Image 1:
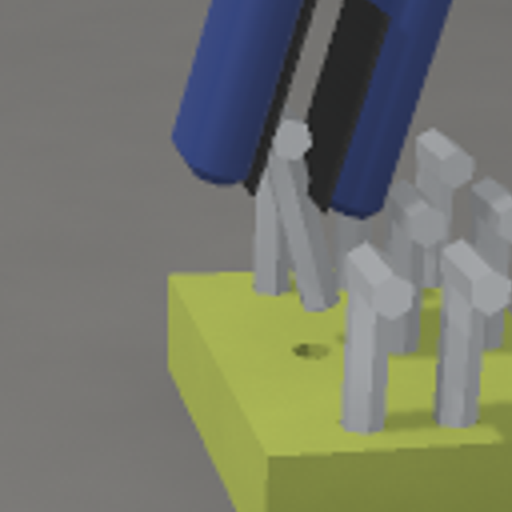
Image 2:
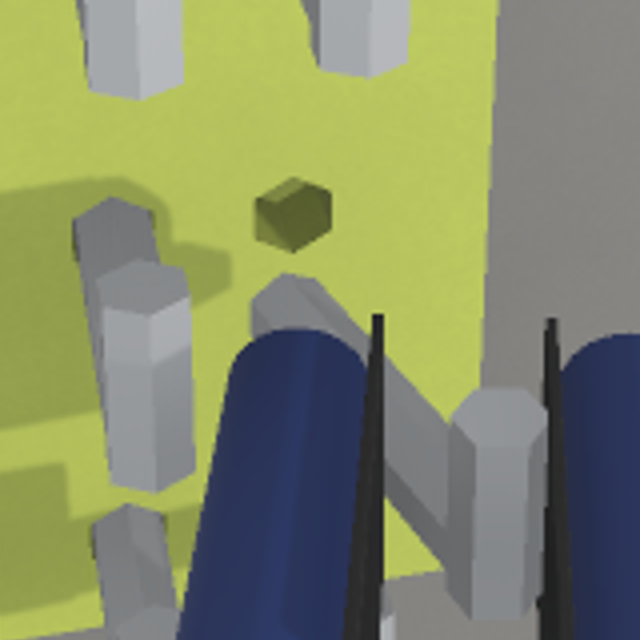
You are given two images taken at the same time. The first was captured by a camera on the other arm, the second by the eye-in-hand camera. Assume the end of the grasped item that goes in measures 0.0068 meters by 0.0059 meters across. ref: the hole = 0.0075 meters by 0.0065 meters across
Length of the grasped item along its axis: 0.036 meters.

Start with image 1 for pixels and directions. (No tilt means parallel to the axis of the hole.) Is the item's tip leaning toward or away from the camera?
It's leaning away from the camera.

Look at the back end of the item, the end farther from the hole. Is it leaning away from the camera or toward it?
Toward it

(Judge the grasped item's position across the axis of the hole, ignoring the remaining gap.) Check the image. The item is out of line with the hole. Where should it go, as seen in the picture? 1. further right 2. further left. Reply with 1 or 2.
2

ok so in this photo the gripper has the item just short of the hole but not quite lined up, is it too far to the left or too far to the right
too far to the right

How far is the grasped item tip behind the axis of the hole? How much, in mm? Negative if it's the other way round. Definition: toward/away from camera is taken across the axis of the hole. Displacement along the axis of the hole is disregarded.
4.5

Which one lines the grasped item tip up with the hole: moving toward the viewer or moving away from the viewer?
toward

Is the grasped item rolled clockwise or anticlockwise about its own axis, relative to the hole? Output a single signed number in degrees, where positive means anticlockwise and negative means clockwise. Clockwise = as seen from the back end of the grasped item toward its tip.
1

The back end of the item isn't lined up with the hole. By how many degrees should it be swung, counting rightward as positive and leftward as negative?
+16°

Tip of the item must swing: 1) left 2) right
1

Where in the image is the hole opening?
(313, 351)

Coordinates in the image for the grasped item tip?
(321, 304)

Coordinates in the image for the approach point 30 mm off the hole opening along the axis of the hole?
(321, 174)

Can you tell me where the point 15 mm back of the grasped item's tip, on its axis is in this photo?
(299, 222)

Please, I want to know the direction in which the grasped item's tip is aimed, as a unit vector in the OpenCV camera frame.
[0.24, 0.87, 0.44]

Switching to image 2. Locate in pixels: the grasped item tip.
(281, 304)

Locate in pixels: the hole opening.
(292, 215)

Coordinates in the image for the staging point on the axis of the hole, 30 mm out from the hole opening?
(371, 444)

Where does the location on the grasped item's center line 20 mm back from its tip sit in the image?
(405, 446)

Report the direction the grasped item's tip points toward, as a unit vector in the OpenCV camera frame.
[-0.54, -0.39, 0.75]

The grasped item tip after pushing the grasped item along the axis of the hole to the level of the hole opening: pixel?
(267, 260)

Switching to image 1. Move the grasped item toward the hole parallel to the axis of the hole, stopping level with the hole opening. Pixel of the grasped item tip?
(319, 341)

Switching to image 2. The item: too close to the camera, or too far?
Too far

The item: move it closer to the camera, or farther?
Closer
